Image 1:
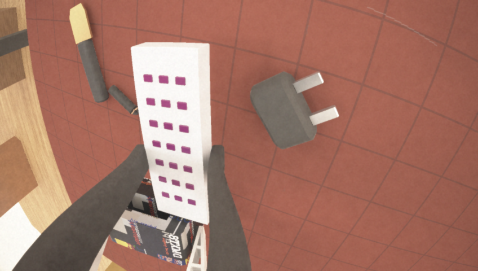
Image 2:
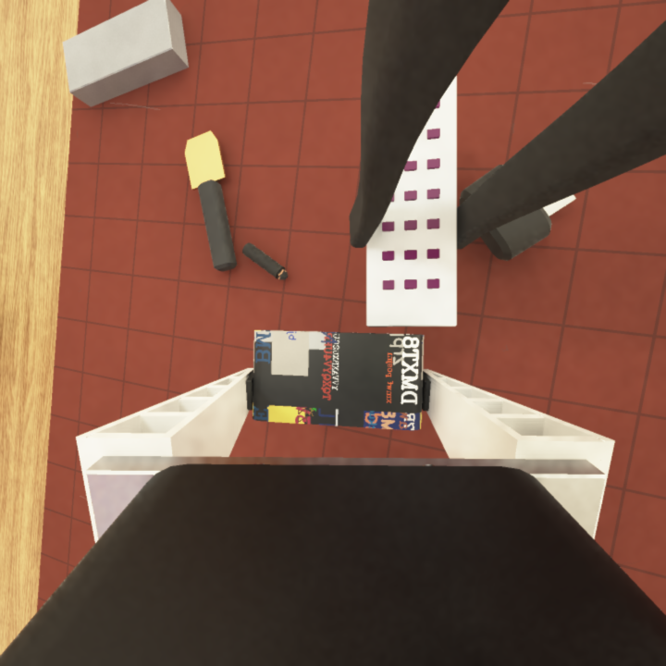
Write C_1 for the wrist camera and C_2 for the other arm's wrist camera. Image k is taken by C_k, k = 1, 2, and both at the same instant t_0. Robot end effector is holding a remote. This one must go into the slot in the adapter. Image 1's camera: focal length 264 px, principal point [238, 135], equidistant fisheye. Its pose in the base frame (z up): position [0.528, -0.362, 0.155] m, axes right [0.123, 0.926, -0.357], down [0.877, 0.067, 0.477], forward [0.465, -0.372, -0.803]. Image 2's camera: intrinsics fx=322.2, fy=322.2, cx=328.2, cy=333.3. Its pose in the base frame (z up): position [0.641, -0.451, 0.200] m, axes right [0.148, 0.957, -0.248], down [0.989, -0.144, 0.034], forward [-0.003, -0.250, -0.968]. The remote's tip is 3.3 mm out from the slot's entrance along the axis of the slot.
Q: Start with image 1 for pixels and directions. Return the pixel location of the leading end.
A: [185, 211]
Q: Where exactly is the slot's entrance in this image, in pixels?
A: [146, 204]
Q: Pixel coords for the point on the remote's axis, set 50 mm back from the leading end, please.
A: [177, 145]
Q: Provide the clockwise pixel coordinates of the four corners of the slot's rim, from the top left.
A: [129, 190], [176, 204], [166, 220], [117, 204]
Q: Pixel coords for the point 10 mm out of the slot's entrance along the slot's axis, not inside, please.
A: [143, 194]
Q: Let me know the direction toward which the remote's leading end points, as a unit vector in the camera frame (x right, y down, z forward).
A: [-0.02, 0.87, 0.49]
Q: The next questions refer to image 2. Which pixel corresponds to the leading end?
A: [409, 326]
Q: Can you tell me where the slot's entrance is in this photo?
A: [339, 332]
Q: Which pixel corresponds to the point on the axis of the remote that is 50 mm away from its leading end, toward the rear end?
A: [409, 208]
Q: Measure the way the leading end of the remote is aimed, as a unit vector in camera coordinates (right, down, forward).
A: [0.00, 1.00, 0.01]
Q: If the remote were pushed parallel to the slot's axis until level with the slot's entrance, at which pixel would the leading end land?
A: [409, 334]
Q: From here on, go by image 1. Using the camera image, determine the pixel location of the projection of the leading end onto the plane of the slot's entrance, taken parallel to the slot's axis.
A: [186, 214]
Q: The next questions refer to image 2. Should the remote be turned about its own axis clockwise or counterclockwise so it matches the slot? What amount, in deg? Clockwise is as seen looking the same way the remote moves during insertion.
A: counterclockwise, 4°
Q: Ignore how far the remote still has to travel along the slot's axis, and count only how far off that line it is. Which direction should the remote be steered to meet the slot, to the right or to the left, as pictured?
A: It should be steered to the left.
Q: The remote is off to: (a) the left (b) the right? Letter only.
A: b
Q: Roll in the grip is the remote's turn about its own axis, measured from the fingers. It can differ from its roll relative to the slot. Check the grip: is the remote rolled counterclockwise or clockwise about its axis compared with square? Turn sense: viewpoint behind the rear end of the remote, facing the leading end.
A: clockwise
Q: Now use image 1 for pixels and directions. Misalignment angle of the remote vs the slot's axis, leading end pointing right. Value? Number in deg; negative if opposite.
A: 1
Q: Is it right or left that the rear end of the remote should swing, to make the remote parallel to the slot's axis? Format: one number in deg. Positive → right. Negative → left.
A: 1
